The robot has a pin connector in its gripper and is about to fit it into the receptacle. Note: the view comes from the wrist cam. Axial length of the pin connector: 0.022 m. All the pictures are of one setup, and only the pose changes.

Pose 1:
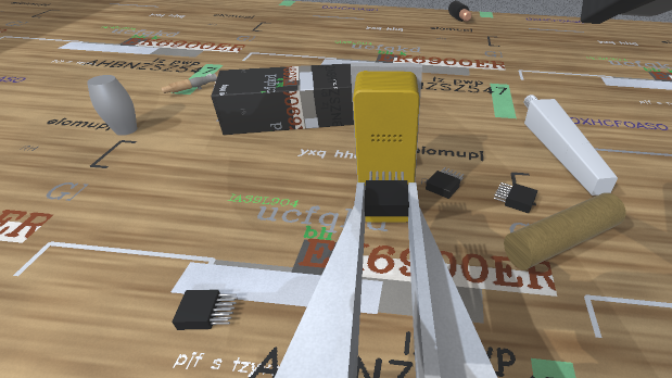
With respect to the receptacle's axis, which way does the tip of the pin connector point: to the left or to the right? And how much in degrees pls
0°

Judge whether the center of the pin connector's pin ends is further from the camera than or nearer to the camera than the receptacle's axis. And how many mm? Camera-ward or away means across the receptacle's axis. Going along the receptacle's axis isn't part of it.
0.0 mm

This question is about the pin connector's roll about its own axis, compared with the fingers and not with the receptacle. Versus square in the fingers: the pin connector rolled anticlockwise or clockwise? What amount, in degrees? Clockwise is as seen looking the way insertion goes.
0°
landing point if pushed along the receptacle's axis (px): (386, 138)

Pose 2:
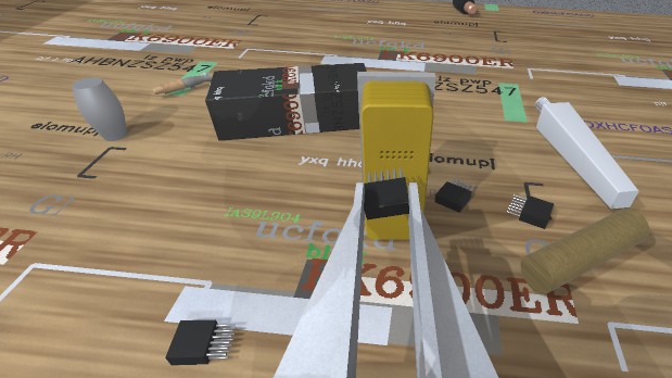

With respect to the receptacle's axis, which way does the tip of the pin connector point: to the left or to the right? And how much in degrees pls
1° left

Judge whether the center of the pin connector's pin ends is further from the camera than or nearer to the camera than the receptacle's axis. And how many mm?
1.5 mm further

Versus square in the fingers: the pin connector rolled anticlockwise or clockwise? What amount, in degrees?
10° anticlockwise
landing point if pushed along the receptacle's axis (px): (385, 158)

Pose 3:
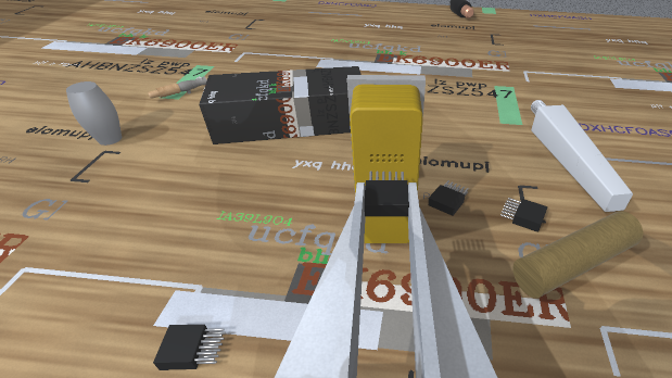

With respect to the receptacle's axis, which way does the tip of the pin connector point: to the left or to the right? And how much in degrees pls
0°

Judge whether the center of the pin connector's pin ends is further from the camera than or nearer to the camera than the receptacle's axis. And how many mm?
1.5 mm further

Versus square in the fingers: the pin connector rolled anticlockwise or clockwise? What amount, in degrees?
0°
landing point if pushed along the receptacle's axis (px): (386, 161)
